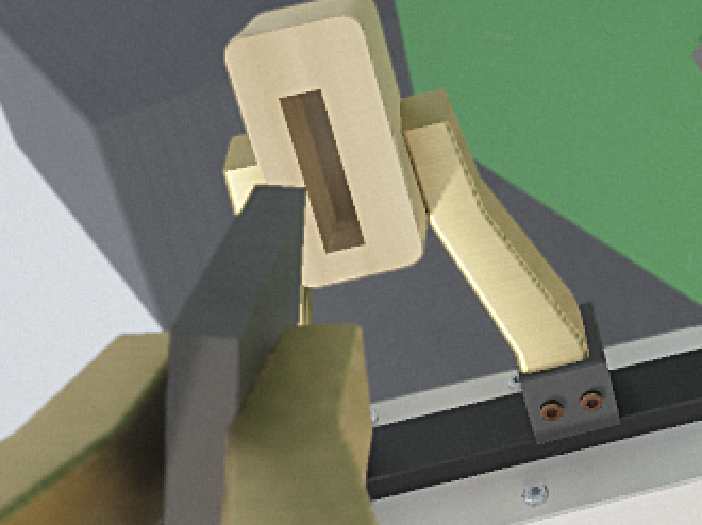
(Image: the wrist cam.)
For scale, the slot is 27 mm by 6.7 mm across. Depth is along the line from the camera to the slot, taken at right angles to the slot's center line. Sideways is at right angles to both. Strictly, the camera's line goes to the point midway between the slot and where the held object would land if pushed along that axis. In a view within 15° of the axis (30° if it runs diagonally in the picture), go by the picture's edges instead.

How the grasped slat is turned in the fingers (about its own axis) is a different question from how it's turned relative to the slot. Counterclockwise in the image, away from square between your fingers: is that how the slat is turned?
No
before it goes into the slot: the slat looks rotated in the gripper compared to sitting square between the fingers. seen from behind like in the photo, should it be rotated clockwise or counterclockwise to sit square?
counterclockwise
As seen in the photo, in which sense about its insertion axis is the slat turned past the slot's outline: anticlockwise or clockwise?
clockwise
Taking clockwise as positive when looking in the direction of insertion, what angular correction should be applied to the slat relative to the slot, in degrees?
-19°
